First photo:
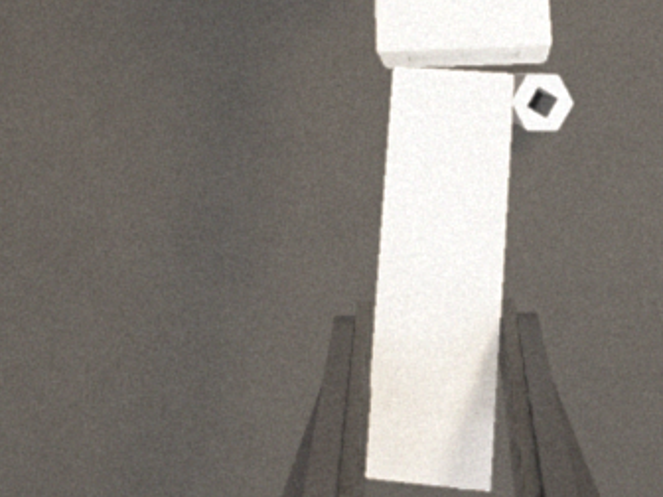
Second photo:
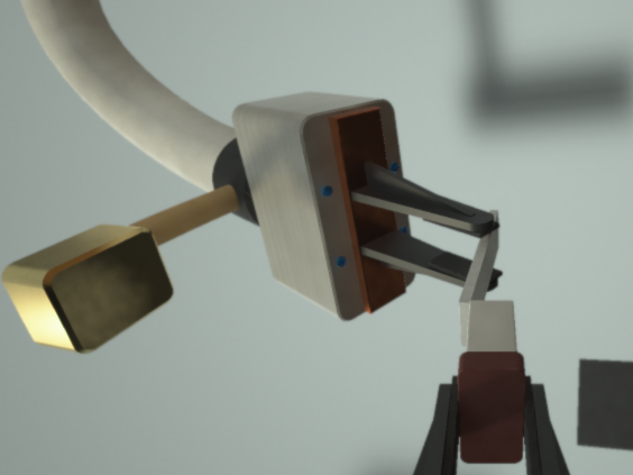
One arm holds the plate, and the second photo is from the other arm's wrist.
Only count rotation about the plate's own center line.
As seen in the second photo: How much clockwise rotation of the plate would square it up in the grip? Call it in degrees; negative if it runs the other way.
-4
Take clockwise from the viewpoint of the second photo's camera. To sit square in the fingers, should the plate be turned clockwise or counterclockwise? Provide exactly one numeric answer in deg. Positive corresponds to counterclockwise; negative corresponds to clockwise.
4
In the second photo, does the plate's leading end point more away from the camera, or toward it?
Toward
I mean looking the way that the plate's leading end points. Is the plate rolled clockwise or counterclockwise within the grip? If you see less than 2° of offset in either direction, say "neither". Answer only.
Counterclockwise
